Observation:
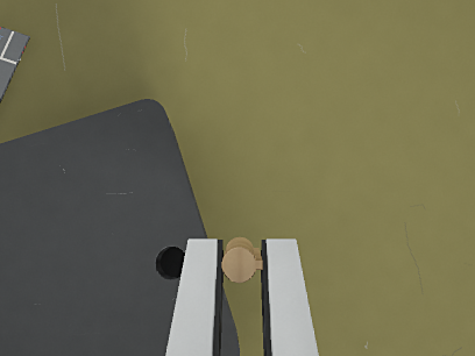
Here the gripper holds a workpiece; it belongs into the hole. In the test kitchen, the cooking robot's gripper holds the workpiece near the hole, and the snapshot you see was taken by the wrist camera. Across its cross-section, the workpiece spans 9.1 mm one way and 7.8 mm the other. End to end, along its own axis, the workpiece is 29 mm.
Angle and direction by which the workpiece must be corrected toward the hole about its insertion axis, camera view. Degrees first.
18° counterclockwise
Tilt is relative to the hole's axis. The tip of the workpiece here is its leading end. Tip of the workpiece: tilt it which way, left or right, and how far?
2° to the left
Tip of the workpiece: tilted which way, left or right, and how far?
2° to the right
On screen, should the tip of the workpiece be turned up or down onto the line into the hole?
down
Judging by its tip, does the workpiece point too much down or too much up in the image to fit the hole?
up
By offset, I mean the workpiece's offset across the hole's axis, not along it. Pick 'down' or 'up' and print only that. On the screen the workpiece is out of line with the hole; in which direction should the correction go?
down
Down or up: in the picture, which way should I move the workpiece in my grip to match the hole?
down
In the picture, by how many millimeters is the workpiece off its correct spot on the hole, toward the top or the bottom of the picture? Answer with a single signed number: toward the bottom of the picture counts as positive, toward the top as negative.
-3.1 mm
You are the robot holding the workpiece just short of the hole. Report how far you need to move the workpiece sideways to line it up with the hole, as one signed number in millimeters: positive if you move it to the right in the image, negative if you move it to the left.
-19.0 mm
